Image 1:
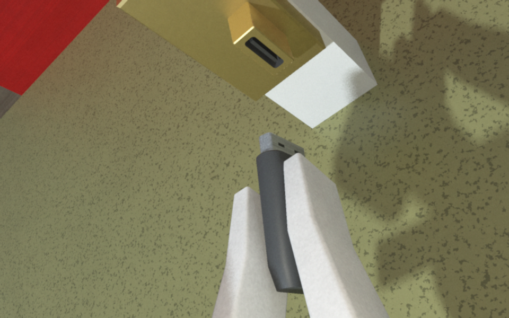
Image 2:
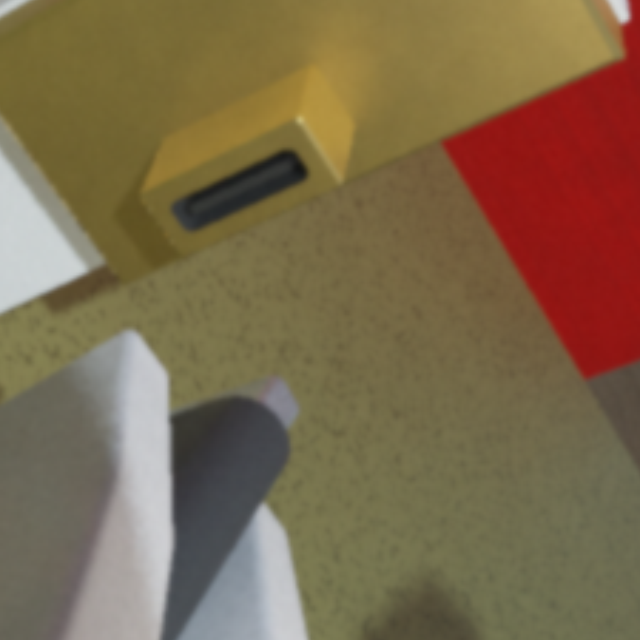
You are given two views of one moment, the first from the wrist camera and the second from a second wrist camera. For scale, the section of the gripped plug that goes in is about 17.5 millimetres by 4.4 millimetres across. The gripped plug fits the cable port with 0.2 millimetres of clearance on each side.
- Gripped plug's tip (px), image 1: (282, 142)
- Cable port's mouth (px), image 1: (264, 53)
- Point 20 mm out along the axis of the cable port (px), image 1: (275, 91)
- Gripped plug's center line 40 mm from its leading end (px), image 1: (301, 281)
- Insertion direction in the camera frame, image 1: [-0.17, -0.78, 0.60]
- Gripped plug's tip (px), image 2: (213, 418)
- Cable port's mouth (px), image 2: (238, 191)
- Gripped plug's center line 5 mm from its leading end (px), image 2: (193, 446)
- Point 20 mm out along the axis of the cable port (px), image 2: (209, 283)
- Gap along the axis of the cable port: 45.6 mm
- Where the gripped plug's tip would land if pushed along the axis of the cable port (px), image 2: (280, 175)
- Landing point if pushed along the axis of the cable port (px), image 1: (255, 43)
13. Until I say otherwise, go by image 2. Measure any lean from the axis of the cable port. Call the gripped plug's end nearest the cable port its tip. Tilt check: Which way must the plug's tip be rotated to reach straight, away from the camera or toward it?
The tip must be rotated 3° toward the camera.
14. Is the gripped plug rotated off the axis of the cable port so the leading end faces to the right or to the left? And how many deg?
Right, 13 deg
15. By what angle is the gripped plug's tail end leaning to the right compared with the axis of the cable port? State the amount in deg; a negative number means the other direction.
-13
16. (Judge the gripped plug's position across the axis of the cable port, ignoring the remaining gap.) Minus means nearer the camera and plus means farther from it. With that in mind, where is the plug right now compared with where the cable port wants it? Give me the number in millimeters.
-3.7 mm
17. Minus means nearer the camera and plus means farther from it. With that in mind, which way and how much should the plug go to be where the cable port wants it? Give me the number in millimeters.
+3.7 mm
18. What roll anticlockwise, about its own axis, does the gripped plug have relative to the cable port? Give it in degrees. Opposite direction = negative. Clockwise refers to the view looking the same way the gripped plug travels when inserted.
0
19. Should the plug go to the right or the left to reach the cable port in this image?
The left
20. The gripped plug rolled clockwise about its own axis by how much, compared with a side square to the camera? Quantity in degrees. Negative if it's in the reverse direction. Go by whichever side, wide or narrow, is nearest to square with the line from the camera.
29
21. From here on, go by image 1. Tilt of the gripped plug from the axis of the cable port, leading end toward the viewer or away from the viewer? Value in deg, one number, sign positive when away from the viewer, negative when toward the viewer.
-12
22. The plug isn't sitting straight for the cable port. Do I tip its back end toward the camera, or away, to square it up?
Toward
